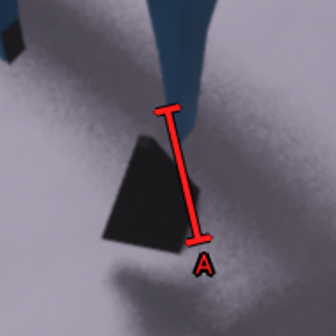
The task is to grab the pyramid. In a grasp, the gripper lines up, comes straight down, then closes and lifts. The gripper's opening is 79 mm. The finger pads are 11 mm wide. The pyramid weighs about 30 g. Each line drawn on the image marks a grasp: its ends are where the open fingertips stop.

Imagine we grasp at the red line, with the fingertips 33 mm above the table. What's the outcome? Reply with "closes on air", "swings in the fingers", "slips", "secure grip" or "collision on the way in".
slips
